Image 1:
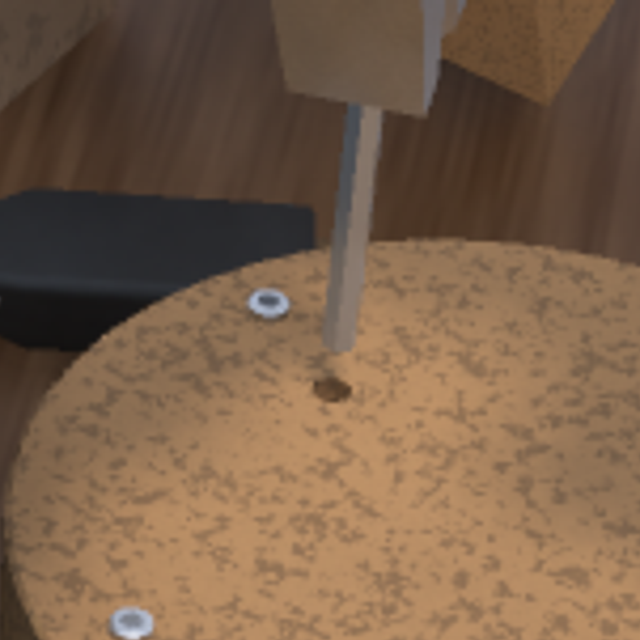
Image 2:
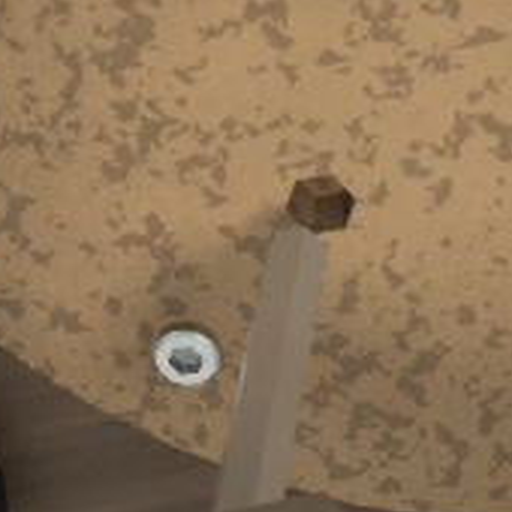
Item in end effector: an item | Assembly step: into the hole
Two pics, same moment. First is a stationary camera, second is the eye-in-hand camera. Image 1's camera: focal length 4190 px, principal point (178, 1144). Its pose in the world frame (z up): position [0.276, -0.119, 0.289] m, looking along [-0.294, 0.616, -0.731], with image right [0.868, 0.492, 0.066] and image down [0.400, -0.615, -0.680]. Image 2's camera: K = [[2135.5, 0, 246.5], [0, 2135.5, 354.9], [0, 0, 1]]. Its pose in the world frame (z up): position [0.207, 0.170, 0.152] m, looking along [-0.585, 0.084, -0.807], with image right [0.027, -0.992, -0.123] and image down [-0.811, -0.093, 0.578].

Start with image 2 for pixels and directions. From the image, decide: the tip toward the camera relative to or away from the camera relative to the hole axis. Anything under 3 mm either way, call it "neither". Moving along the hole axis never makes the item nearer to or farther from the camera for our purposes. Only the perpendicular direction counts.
neither
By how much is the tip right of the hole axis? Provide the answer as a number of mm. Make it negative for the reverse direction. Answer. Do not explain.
-1
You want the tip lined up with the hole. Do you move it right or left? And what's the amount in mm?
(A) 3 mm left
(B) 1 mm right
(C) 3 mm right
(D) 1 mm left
B
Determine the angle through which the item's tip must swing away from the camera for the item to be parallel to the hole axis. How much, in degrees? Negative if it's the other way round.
0
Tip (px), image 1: (338, 344)
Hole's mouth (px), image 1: (331, 389)
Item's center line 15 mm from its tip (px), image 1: (354, 210)
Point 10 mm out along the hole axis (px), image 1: (341, 302)
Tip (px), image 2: (296, 250)
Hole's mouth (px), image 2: (320, 204)
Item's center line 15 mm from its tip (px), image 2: (265, 411)
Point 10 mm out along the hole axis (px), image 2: (302, 302)
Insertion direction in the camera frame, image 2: [0.12, -0.58, 0.81]
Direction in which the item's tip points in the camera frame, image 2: [0.12, -0.58, 0.81]
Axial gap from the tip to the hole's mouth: 5 mm
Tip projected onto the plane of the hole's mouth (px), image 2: (304, 206)
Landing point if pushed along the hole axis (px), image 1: (334, 384)
